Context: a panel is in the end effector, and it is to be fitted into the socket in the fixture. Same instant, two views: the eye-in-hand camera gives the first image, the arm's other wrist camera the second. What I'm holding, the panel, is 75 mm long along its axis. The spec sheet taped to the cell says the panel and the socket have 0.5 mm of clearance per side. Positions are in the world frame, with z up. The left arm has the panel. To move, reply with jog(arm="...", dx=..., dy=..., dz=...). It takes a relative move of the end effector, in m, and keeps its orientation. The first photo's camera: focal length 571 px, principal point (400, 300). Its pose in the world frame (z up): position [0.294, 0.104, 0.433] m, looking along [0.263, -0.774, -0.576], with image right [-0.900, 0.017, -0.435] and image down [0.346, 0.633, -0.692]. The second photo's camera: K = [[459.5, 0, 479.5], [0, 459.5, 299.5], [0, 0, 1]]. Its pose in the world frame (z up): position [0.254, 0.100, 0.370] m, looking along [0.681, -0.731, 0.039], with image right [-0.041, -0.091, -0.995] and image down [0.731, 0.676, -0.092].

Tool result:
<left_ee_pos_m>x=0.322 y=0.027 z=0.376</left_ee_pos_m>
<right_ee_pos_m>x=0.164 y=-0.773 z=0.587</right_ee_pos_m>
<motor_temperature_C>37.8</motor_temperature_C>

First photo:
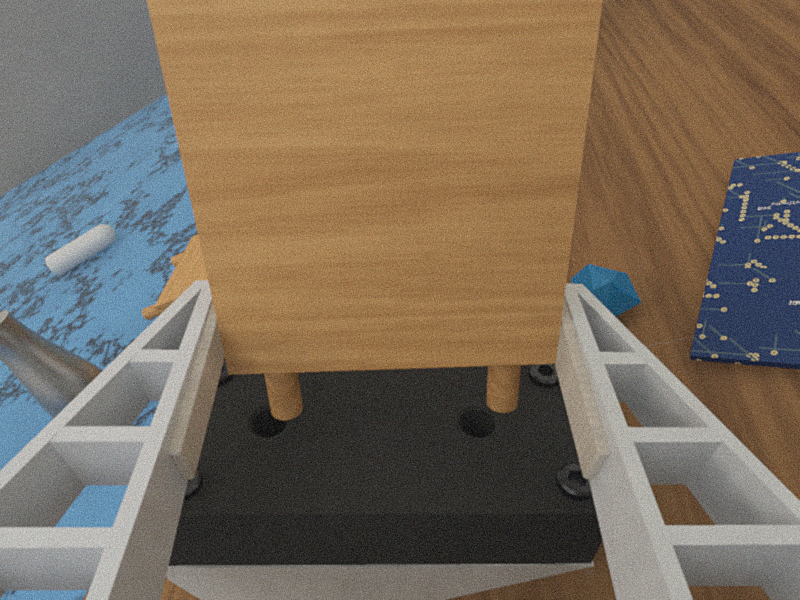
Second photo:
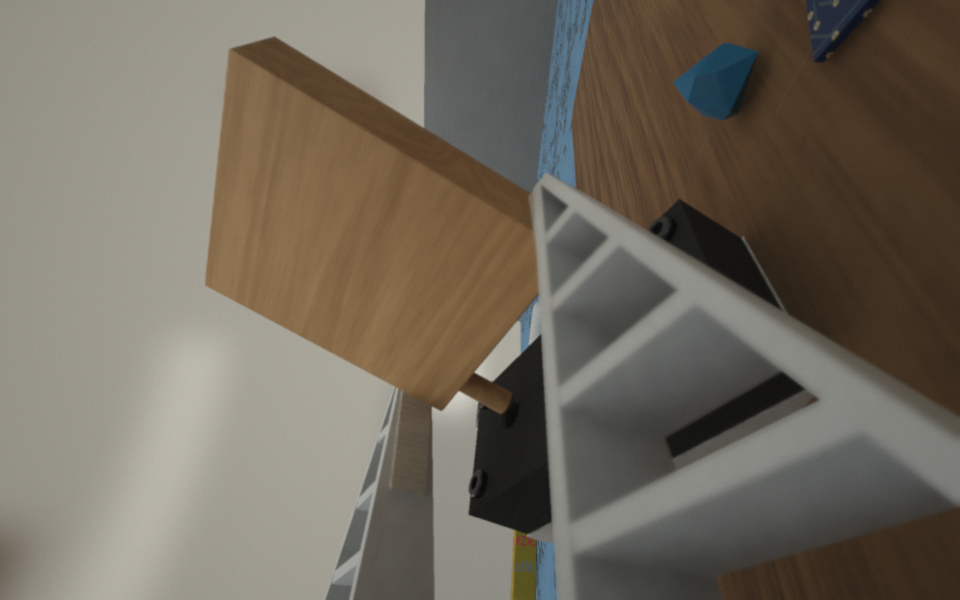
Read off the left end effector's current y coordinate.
0.027
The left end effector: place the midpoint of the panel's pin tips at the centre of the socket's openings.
jog(arm="left", dx=0.005, dy=0.000, dz=-0.002)
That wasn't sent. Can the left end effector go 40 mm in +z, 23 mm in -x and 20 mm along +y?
jog(arm="left", dx=-0.023, dy=0.020, dz=0.040)
